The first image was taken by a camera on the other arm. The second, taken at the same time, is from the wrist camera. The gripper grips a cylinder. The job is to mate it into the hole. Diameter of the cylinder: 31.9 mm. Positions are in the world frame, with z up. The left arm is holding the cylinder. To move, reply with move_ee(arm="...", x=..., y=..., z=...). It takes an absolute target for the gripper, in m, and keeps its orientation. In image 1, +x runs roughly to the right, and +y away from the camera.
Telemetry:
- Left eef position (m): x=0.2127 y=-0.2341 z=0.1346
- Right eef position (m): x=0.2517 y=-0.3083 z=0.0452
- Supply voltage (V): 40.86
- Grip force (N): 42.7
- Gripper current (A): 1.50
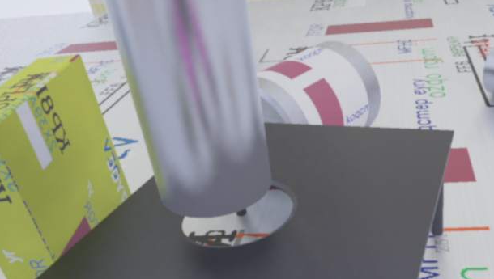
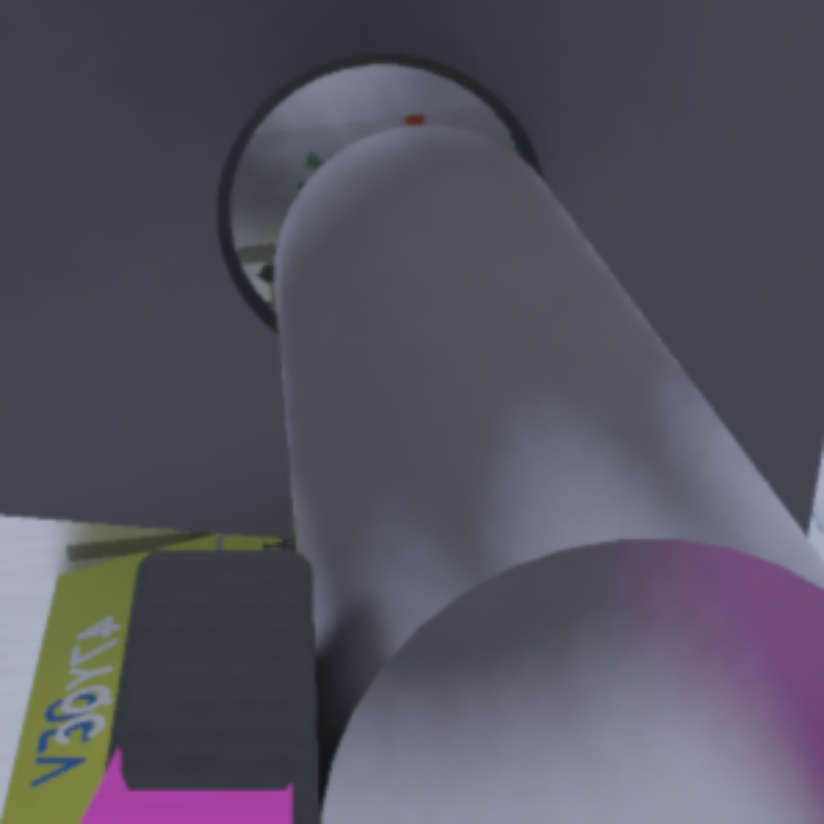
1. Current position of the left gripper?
x=0.2127 y=-0.2341 z=0.1346
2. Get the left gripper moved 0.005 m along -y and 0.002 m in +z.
move_ee(arm="left", x=0.2127, y=-0.2391, z=0.1366)
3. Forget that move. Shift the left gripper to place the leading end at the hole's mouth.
move_ee(arm="left", x=0.2164, y=-0.2314, z=0.1234)
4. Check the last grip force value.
42.7 N
